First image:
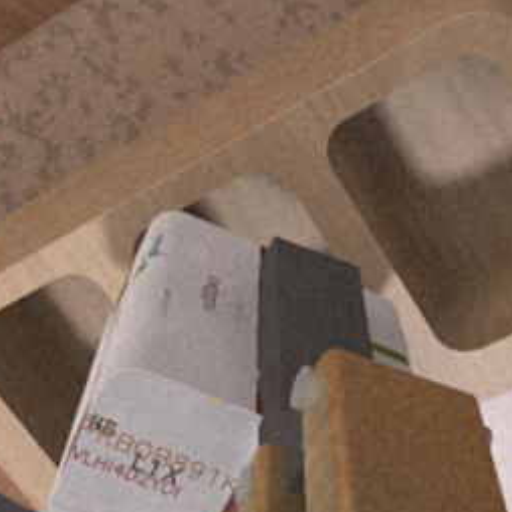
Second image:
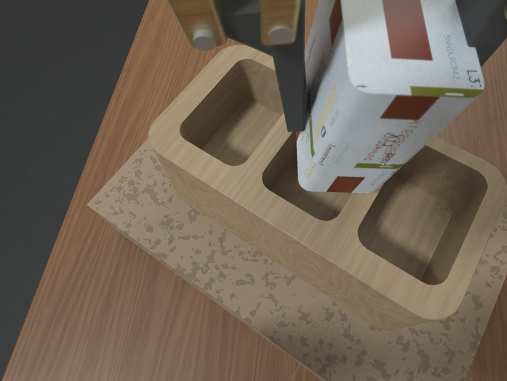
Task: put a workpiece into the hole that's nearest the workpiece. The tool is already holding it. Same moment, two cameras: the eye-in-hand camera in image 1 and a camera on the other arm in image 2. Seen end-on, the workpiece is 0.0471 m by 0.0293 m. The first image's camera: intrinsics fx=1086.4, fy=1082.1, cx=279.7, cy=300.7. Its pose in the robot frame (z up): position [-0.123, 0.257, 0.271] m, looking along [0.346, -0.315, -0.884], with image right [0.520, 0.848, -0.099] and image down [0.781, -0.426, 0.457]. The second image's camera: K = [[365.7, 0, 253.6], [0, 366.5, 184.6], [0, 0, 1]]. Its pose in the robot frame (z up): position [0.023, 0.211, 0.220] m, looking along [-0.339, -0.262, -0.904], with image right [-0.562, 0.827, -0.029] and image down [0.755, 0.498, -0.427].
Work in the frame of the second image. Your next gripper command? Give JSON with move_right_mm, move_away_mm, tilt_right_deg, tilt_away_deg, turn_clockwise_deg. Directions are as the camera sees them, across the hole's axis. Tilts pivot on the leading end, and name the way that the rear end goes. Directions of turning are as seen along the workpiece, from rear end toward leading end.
{"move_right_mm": -1.0, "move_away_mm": -3.3, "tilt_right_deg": -7, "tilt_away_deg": 2, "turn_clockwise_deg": 34}

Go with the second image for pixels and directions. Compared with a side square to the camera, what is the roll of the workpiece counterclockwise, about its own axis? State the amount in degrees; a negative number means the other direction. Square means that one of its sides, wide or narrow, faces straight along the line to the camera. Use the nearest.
+29
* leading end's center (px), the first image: [252, 325]
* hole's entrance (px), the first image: [268, 312]
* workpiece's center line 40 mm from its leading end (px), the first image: [247, 444]
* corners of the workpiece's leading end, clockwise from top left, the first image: [160, 201], [408, 307], [335, 437], [97, 343]
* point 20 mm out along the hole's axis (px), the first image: [255, 367]
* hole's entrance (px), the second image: [325, 154]
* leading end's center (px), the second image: [334, 133]
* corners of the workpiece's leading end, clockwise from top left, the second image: [294, 79], [366, 82], [380, 193], [298, 191]
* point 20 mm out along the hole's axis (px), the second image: [334, 125]
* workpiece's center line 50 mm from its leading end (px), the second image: [389, 34]
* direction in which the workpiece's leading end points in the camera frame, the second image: [-0.07, 0.36, 0.93]
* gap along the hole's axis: 10.8 mm
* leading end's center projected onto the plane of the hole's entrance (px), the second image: [330, 148]
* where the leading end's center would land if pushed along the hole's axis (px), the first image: [259, 298]
